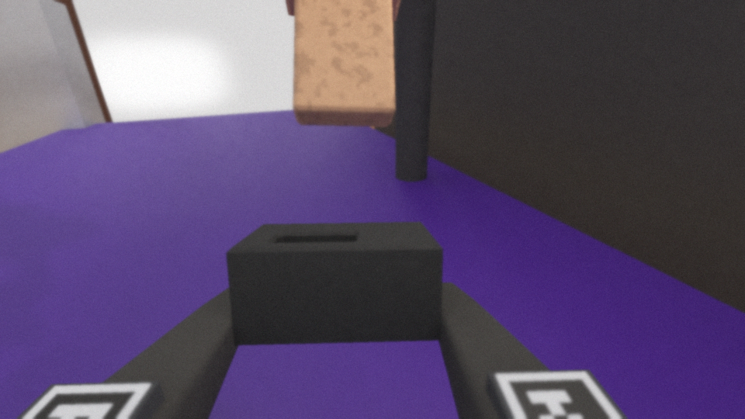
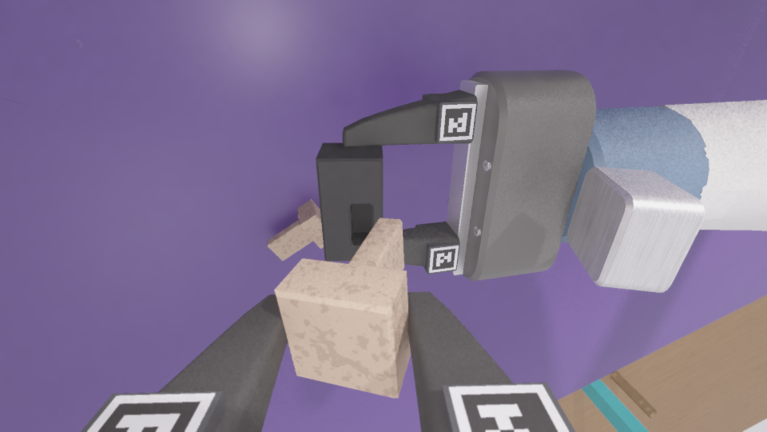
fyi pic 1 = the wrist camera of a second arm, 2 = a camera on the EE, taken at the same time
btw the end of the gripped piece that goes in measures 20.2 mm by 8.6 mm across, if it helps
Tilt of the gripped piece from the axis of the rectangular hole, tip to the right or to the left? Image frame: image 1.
left
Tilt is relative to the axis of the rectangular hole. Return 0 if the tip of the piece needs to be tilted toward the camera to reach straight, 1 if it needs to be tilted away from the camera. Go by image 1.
1
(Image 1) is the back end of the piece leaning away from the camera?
yes
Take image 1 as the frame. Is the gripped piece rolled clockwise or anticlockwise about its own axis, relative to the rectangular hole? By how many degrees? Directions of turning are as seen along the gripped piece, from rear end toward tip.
4.3 degrees anticlockwise
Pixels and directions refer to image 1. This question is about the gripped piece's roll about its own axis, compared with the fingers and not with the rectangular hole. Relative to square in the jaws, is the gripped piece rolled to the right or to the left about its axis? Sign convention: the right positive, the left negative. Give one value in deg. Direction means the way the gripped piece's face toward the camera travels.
4.3
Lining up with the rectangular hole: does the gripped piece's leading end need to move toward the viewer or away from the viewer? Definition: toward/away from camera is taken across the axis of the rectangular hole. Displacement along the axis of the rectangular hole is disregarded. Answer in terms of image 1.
away
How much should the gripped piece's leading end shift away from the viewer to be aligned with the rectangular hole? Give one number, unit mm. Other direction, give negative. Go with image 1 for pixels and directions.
13
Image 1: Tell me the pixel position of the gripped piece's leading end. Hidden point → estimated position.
(344, 119)
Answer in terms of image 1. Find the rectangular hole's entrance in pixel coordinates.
(315, 236)
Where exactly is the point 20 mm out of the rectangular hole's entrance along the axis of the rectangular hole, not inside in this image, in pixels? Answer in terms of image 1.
(312, 157)
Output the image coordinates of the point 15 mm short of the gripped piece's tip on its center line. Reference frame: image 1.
(344, 52)
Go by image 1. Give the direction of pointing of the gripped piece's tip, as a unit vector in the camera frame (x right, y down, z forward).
[0.02, 0.99, -0.15]
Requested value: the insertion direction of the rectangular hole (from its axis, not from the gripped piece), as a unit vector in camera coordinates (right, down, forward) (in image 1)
[0.01, 0.99, 0.17]
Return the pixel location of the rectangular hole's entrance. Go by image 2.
(361, 226)
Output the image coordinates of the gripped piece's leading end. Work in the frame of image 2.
(391, 243)
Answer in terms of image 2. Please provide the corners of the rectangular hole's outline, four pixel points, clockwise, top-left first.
(349, 204), (371, 204), (372, 246), (351, 246)
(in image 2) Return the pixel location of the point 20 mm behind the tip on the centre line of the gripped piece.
(374, 276)
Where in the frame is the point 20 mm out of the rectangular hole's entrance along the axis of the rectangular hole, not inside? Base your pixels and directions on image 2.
(360, 251)
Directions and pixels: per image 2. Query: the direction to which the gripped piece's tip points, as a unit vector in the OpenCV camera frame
[0.29, -0.44, 0.85]
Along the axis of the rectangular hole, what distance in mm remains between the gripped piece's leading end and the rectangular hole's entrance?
28 mm
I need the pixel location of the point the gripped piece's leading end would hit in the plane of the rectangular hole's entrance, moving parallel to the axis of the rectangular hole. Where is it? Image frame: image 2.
(388, 208)
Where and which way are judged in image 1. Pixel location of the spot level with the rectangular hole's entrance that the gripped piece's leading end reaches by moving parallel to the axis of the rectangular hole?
(347, 249)
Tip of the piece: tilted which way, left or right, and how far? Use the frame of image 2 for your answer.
18.7° to the right
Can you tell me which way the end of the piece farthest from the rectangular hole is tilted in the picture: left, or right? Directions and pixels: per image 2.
Left
